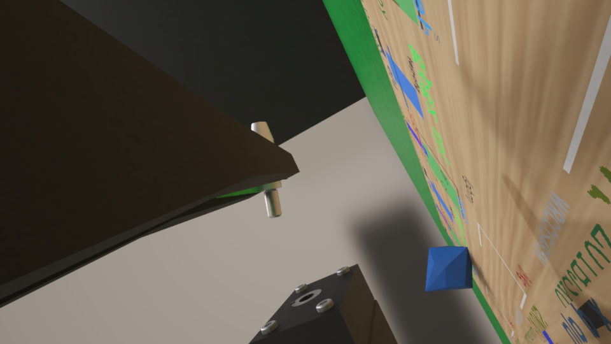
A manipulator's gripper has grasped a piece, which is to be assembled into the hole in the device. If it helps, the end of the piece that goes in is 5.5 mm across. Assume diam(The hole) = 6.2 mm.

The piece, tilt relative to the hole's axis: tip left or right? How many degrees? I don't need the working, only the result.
14° left
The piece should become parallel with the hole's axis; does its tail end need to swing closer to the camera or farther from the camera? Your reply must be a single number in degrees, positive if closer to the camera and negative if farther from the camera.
-6
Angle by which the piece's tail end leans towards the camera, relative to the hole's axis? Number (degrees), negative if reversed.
6
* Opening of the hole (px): [306, 297]
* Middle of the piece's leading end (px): [275, 217]
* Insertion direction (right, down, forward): [0.43, 0.89, -0.14]
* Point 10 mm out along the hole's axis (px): [295, 272]
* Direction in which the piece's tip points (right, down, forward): [0.18, 0.98, -0.06]
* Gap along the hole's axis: 3.17 cm
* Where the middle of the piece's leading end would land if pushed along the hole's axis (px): [310, 294]
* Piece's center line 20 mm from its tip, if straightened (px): [254, 171]
